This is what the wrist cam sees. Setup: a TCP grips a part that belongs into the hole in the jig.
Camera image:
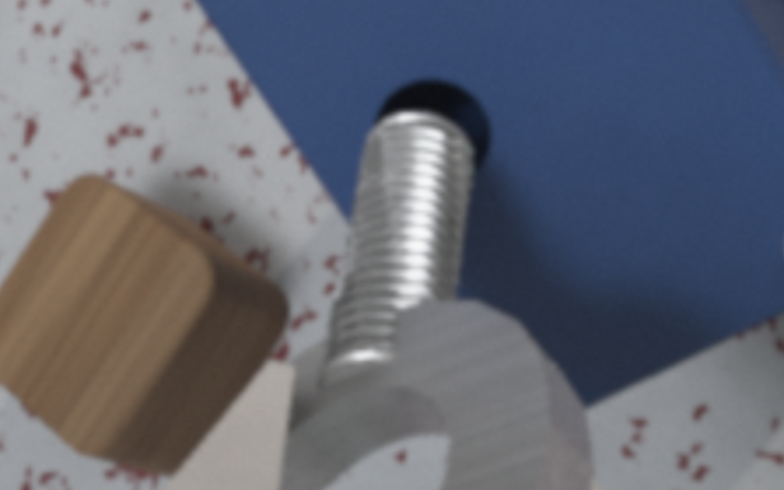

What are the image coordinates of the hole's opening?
(432, 134)

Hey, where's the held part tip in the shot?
(419, 152)

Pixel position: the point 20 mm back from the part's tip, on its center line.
(392, 310)

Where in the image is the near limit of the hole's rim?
(444, 80)

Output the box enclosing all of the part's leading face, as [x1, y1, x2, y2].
[366, 111, 472, 192]

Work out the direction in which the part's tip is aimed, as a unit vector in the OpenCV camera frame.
[0.13, -0.61, 0.79]

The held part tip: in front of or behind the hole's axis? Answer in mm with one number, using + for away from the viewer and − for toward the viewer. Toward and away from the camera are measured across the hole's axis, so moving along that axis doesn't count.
1

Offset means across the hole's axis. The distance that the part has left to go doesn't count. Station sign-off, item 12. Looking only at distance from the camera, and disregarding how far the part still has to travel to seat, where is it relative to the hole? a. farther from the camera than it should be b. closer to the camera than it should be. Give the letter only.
a

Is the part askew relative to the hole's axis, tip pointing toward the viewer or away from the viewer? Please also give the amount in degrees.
17 degrees toward

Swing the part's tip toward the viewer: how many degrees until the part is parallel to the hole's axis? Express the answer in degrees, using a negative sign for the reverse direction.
-17
